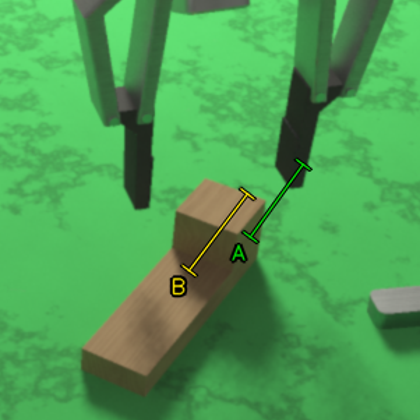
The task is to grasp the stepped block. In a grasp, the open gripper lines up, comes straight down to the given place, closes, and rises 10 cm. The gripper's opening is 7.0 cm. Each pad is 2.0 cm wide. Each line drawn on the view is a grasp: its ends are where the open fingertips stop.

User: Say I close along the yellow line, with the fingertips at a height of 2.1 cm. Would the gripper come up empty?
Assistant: No
